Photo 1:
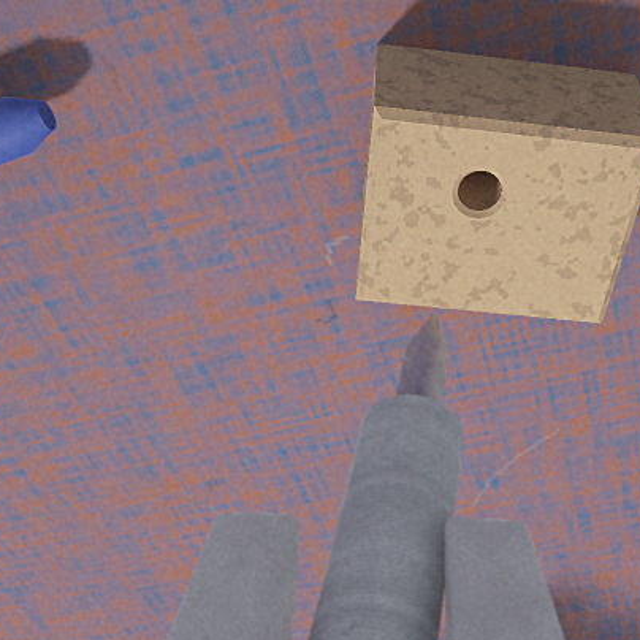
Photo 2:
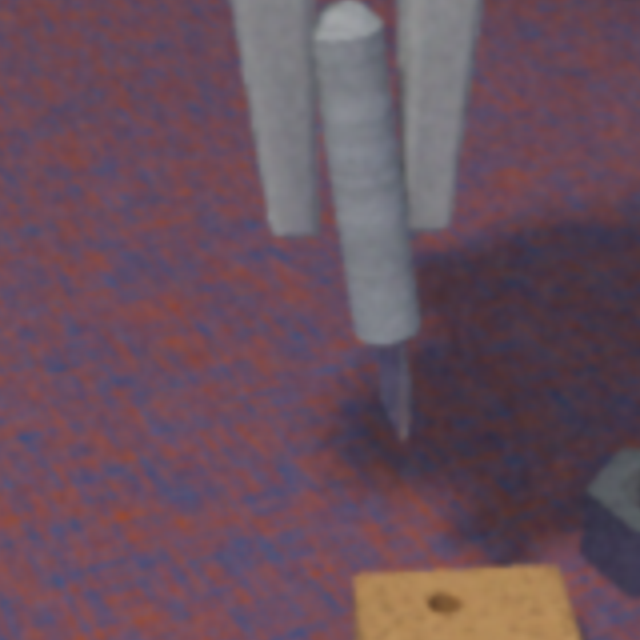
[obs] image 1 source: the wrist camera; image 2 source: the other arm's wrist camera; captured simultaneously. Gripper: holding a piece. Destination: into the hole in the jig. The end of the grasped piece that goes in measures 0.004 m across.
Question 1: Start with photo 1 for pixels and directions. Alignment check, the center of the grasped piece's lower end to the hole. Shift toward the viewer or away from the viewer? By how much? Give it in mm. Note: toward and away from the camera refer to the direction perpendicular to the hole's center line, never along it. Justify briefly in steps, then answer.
Photo 1: tip at (433, 315), hole at (480, 193)
Photo 2: tip at (403, 441), hole at (444, 600)
Let g be the gap along the axis, d the offset away from photo 1's camera, and s the offset to the right in photo 1
s ≈ -5.7 mm
In photo 1 it looks 10.5 mm out along the axis: 0.5 g + 0.87 d + 0.04 s = 10.5
In photo 2 it looks 21.5 mm out along the axis: 0.8 g - 0.56 d + 0.22 s = 21.5
Solving: g = 26.4 mm, d = -2.9 mm
So: Away, 2.9 mm

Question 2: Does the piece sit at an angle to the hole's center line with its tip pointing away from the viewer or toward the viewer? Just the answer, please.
Away

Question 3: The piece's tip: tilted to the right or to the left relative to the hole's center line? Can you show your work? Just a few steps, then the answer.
Tip at (433, 315)
30 mm back along its center line: (389, 558)
If it were straight, that would be at (443, 565)
The difference has a component of 52.9 px to the left
At about 13.84 px/mm, that's 52.9 / 13.84 = 3.8 mm
Its rear end leans asin(3.8 / 30) = 7° that way, so its tip points to the right
So: Right
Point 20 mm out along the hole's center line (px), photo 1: (491, 295)
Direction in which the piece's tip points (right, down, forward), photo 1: [0.12, -0.69, 0.72]
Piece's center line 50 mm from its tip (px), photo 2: (348, 50)
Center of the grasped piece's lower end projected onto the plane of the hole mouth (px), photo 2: (402, 596)
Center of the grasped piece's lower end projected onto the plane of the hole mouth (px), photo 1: (428, 176)
